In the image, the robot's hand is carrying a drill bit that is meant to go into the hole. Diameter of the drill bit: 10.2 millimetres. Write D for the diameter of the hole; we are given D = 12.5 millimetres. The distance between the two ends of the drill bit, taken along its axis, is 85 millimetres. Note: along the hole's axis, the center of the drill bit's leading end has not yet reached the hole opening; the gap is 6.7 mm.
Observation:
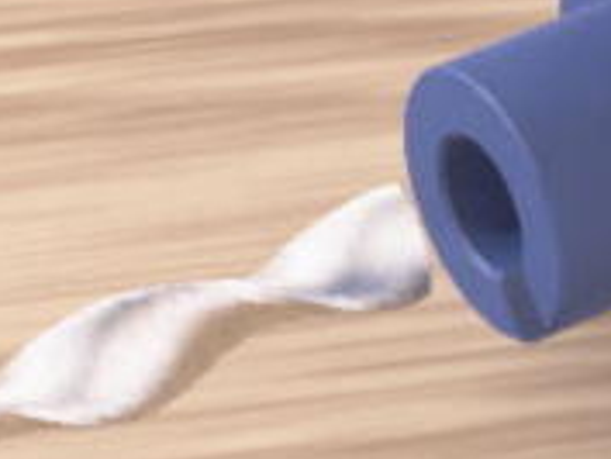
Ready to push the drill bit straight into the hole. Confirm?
No. Shift the drill bit 0.8 mm toward the camera. Then slide it straight in.
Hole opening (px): (479, 207)
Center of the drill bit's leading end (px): (411, 240)
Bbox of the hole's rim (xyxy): [440, 138, 519, 276]
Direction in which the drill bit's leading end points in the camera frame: [0.82, -0.39, 0.42]
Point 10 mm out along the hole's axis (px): (379, 247)
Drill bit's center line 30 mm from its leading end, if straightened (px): (98, 367)
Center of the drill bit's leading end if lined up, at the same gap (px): (413, 234)
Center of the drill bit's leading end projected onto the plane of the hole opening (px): (477, 213)
